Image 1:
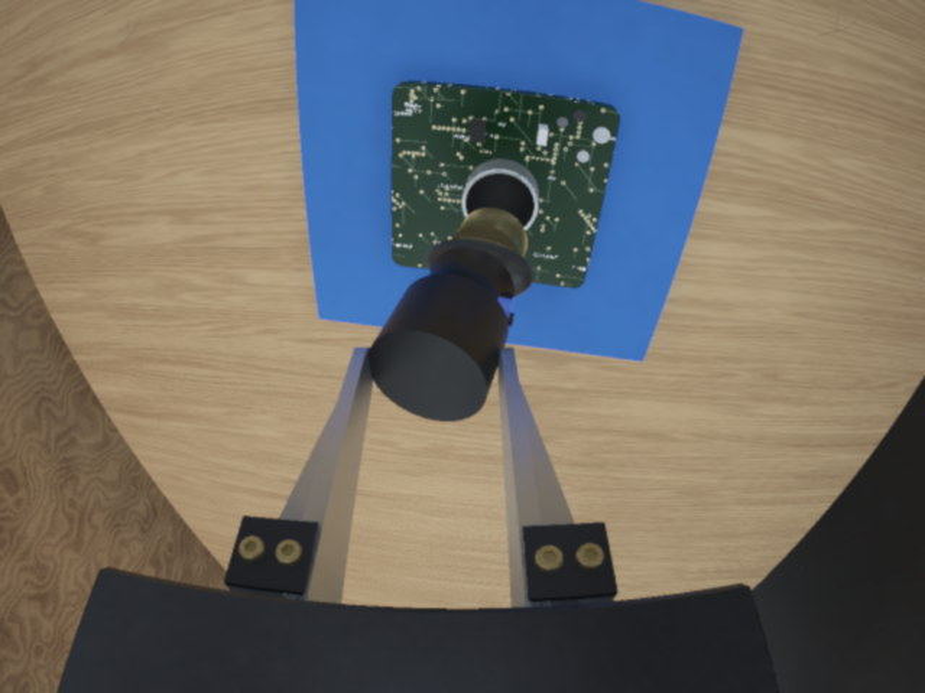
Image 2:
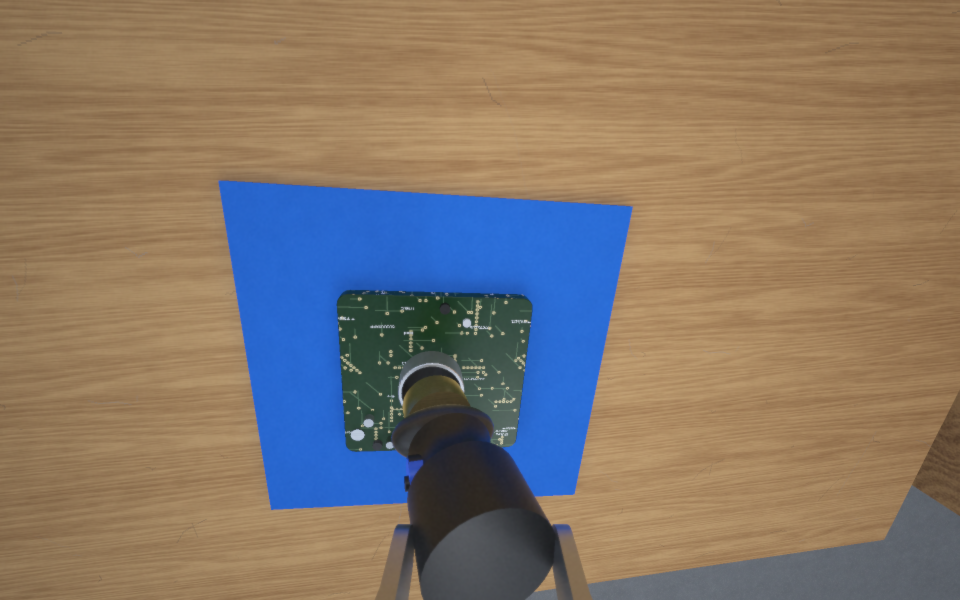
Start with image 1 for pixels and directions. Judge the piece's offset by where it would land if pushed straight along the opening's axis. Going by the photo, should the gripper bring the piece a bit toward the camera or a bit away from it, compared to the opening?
A bit toward the camera, 7 mm.
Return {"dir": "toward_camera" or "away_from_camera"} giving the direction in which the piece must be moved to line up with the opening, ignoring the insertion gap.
{"dir": "toward_camera"}
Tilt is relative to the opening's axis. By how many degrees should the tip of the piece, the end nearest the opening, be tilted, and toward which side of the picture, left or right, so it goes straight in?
9° to the left
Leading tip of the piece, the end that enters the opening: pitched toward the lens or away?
Toward the lens
